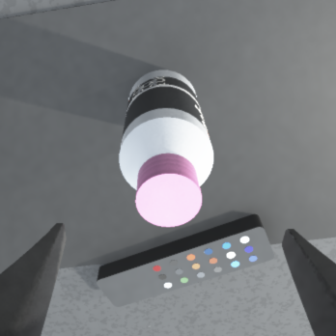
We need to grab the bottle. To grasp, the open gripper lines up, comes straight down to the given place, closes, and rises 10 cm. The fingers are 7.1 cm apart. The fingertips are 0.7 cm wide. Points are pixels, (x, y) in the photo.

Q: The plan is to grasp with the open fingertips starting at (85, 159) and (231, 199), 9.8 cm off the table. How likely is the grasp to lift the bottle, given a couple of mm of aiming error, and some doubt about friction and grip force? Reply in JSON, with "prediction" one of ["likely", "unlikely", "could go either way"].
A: {"prediction": "likely"}
